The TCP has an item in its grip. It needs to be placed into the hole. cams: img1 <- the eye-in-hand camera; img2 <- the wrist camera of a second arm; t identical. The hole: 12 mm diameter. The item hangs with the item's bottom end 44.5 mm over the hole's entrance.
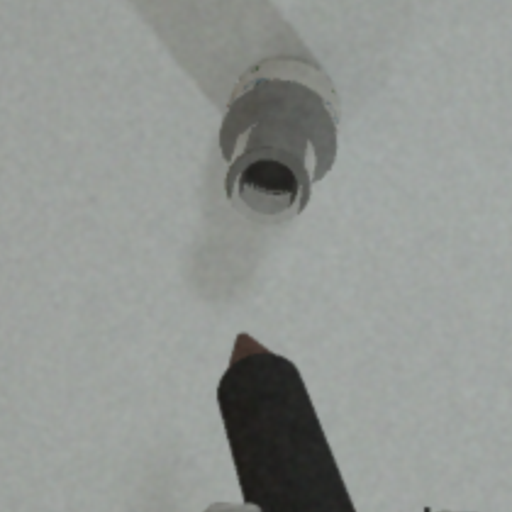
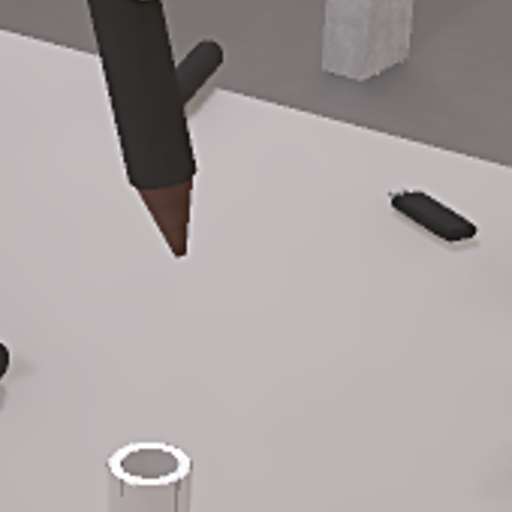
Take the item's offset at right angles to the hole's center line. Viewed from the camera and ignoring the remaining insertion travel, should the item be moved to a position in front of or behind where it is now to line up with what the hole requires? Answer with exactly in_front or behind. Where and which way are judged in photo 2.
in_front

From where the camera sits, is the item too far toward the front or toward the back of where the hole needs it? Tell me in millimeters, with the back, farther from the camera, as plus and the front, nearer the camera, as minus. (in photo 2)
+7 mm

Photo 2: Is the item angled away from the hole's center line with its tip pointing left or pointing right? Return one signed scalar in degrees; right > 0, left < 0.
13

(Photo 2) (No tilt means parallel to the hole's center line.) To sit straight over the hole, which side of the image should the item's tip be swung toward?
Left

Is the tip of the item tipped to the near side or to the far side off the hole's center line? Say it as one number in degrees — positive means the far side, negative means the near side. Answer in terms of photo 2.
-9

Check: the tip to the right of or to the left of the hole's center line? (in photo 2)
Right

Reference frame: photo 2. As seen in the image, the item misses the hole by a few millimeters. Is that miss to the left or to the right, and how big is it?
To the right, 5 mm

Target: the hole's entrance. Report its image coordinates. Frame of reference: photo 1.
(268, 187)

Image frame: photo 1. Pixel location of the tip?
(242, 338)

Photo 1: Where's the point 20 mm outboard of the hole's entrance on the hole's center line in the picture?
(258, 230)

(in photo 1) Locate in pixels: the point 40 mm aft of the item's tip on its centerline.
(292, 486)

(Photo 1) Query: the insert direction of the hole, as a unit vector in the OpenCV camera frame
[0.03, -0.44, 0.90]

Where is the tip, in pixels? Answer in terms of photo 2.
(180, 255)

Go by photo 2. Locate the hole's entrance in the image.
(149, 463)

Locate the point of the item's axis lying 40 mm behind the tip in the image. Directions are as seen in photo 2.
(136, 53)

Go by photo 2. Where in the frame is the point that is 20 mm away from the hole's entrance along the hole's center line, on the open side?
(151, 379)

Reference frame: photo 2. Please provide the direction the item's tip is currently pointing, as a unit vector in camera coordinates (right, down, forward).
[0.14, 0.91, 0.38]

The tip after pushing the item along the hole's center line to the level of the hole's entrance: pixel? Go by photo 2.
(175, 447)

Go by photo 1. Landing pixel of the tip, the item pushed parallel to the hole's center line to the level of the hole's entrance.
(267, 224)

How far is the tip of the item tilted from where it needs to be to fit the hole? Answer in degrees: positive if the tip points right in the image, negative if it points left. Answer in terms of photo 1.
-15°
